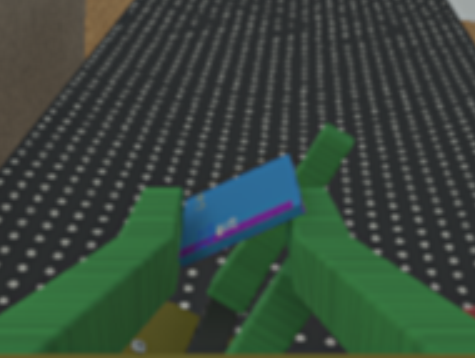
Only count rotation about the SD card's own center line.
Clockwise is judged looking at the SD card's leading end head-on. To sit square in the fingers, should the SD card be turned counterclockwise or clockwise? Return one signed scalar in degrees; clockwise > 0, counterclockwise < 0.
-25

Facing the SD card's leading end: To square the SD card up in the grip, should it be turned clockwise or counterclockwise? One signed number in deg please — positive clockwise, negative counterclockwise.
-25
